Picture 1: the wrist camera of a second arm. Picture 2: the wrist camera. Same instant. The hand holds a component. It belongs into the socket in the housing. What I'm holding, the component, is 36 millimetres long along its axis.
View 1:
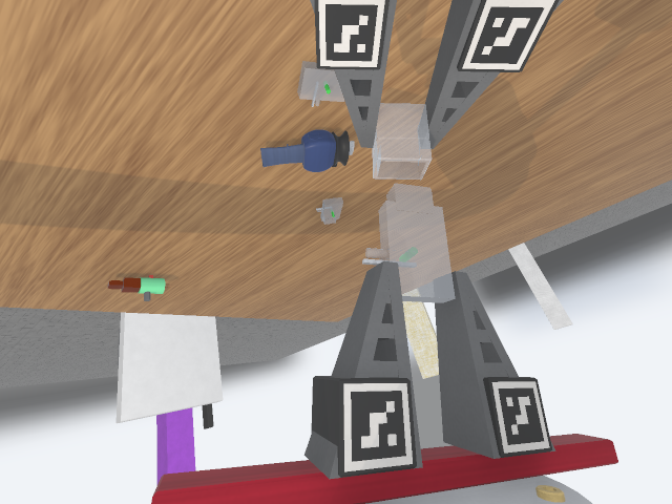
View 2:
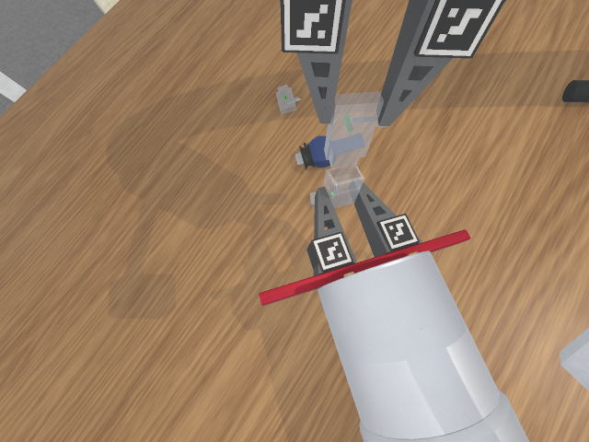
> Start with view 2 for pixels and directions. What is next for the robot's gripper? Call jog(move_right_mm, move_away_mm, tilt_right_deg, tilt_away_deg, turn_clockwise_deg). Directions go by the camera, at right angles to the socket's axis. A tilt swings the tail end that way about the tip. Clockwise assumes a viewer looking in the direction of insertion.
jog(3.0, 0.0, 1, 1, -12)
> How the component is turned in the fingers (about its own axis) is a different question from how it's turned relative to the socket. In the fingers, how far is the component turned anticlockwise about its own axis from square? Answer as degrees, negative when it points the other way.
+10
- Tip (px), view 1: [408, 190]
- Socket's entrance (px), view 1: [400, 170]
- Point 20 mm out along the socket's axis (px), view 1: [404, 224]
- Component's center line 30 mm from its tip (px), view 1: [416, 278]
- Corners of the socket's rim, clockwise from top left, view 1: [381, 161], [426, 162], [419, 178], [377, 177]
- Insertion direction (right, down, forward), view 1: [0.03, -0.93, 0.36]
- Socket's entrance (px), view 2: [345, 173]
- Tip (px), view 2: [342, 163]
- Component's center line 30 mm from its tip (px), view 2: [354, 112]
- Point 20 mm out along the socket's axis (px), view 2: [353, 144]
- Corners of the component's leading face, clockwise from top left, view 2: [329, 159], [352, 157], [355, 167], [331, 169]
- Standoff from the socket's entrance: 0.0068 m
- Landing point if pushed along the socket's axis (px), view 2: [339, 172]
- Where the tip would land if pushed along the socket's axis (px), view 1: [407, 173]
